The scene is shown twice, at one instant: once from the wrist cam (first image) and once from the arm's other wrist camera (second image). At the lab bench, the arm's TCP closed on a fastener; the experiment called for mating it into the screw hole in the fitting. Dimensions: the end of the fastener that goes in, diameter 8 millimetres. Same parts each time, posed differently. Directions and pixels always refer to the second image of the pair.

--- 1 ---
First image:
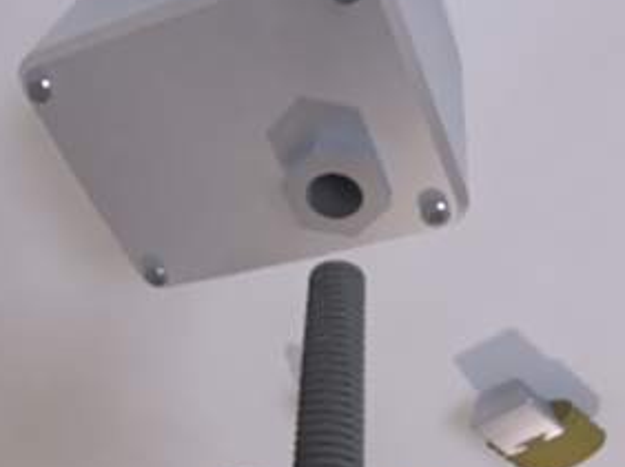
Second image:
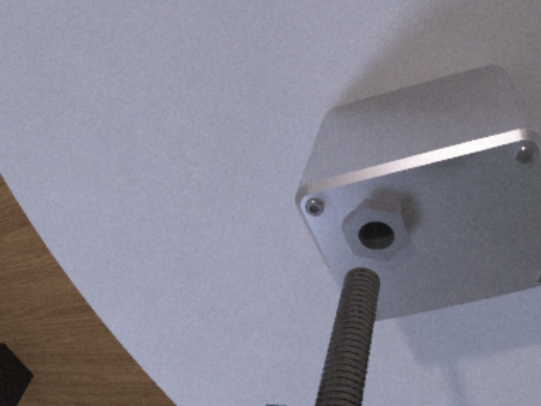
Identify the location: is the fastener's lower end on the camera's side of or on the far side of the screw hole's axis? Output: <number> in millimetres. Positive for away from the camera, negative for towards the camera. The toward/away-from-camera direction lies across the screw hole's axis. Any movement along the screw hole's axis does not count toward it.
-1.0
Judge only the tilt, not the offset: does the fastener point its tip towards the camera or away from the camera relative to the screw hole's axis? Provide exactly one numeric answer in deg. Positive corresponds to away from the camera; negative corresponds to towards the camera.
0
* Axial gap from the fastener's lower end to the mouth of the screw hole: 16.8 mm

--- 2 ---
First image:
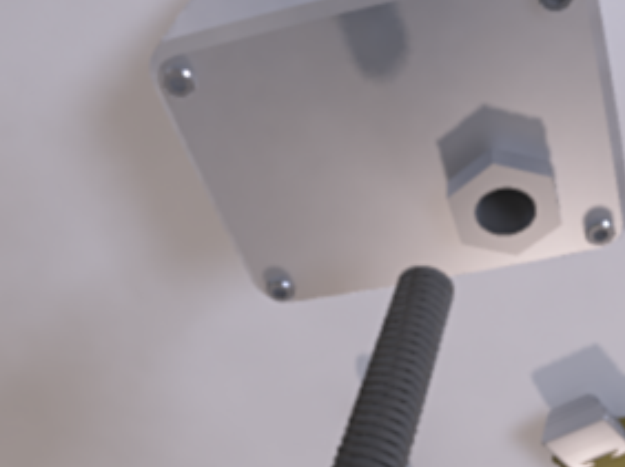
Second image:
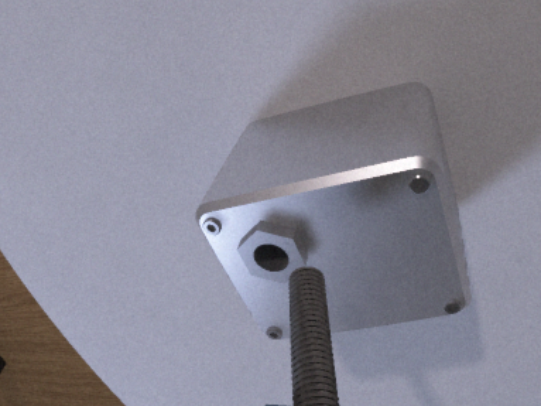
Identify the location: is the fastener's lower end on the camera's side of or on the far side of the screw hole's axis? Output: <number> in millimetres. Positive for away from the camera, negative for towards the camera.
-7.3
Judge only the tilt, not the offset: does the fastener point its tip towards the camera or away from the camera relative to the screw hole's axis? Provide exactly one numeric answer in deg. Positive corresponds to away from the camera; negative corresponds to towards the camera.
4
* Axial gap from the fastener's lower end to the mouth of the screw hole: 10.9 mm

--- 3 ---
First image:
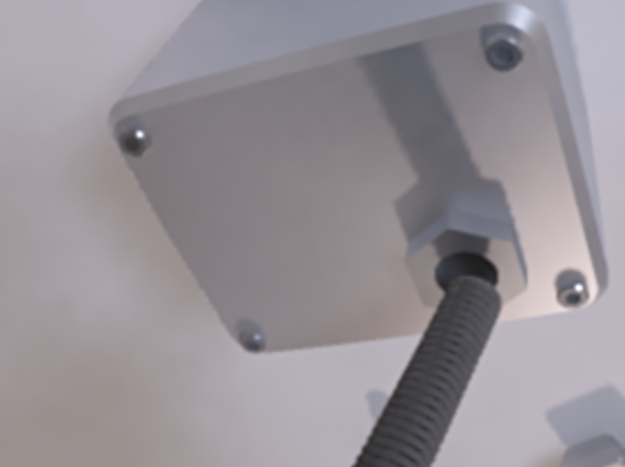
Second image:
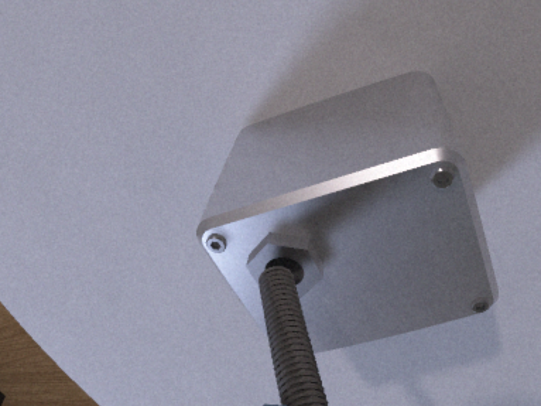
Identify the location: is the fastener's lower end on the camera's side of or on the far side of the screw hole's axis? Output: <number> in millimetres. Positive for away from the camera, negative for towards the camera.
-0.6
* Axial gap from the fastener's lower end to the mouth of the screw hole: 3.1 mm

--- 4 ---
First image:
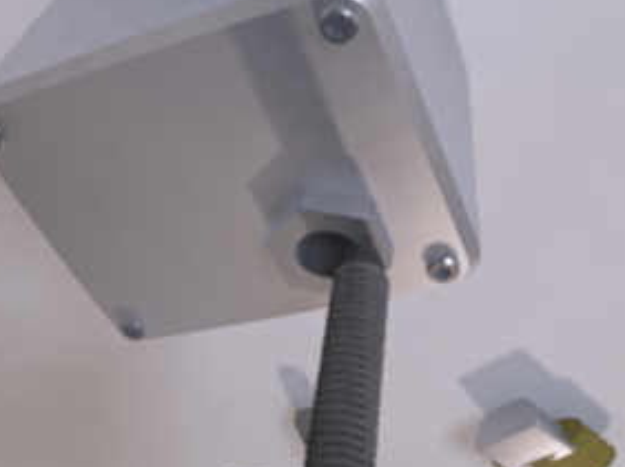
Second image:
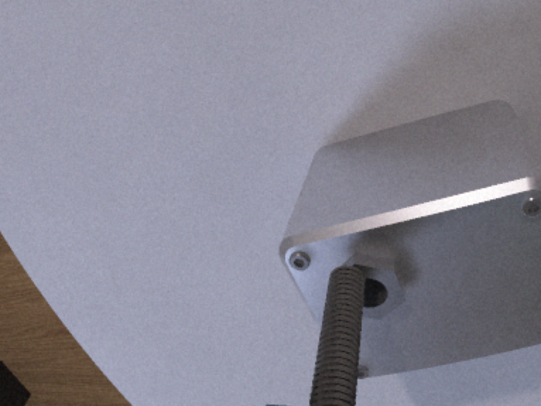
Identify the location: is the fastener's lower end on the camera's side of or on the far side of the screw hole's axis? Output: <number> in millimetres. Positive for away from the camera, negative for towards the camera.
-3.9
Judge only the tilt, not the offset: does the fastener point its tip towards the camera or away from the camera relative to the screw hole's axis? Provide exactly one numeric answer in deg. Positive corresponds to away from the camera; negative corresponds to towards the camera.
-3
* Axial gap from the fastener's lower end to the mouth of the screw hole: 0.3 mm

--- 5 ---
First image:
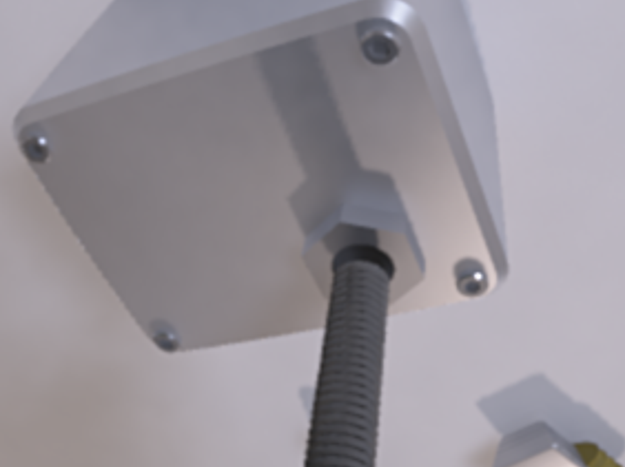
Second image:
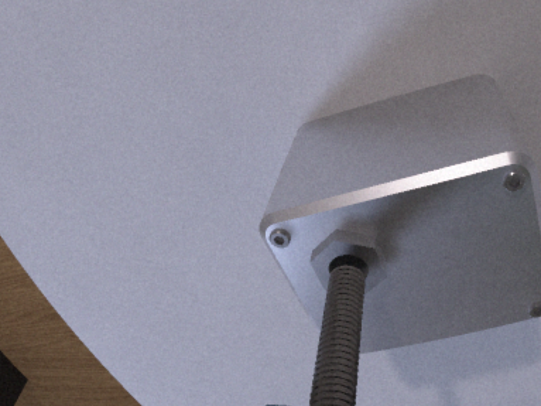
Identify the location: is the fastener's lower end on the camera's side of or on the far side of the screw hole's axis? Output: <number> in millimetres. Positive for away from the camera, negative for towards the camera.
0.0
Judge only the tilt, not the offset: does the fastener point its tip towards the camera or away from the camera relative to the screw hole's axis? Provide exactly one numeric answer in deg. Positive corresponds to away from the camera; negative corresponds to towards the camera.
0
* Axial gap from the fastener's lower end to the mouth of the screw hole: 2.6 mm

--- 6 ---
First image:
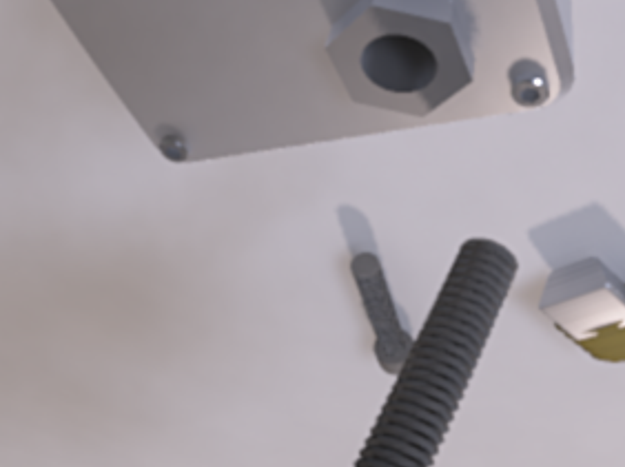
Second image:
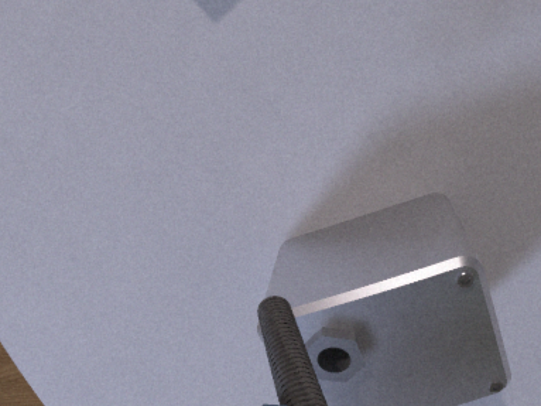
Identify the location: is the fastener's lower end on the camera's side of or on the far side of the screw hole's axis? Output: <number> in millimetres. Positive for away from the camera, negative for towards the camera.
-19.9
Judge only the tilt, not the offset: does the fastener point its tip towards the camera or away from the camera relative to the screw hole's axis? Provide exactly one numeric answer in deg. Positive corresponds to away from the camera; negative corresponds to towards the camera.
4
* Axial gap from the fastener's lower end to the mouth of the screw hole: 9.4 mm
